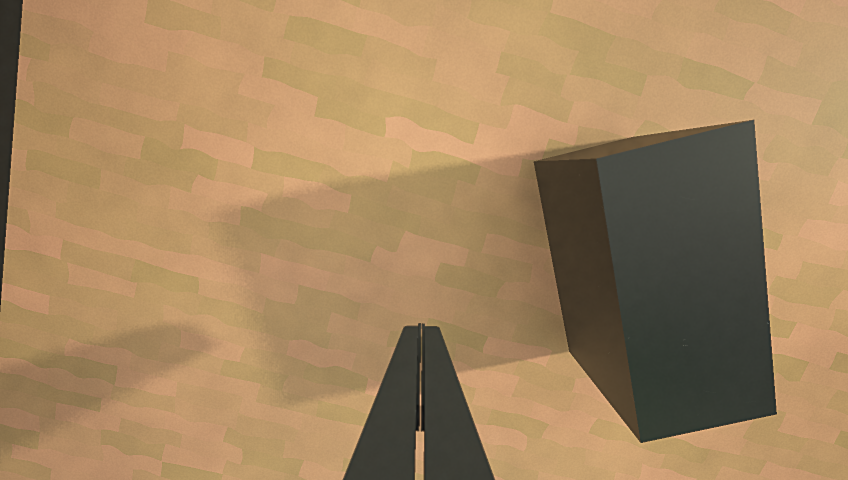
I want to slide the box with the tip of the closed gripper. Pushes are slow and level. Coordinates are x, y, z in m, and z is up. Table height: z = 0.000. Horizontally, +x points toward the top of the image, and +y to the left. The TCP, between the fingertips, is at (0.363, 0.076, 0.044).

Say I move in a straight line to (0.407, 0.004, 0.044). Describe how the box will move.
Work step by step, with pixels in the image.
The push goes from (421, 337) to (658, 202).
In the image, it goes mostly right.
The center of mass is at (635, 267). Projected to the push's height, it's at (661, 280).
The push's line passes above the center of mass.
Pushing right, above the center of mass, turns it clockwise.
Answer: It slides, and turns clockwise by about 30° (seen from above).

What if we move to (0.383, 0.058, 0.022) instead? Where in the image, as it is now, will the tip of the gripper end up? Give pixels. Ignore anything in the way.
(471, 261)

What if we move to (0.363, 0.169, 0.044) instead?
(141, 337)

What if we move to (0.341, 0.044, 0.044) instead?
(515, 396)

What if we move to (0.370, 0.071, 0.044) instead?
(437, 316)

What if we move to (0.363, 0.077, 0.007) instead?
(420, 298)

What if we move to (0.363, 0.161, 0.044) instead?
(163, 335)

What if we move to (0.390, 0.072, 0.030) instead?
(435, 246)
